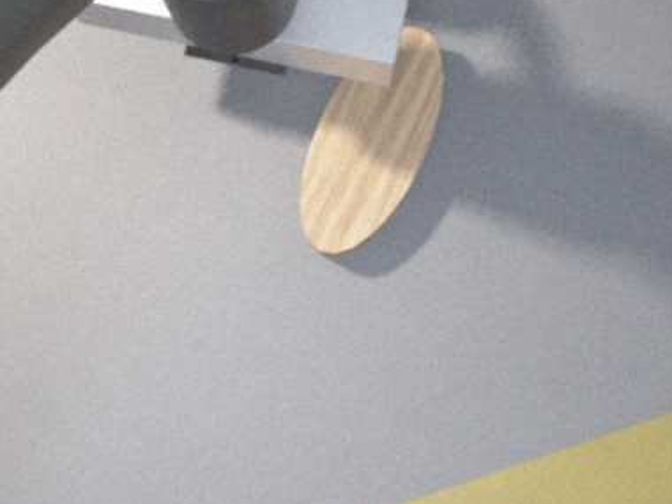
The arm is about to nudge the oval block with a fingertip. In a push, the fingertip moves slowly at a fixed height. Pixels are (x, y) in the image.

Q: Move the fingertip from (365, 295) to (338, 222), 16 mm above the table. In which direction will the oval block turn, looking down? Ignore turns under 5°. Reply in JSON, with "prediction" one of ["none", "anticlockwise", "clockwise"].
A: {"prediction": "clockwise"}
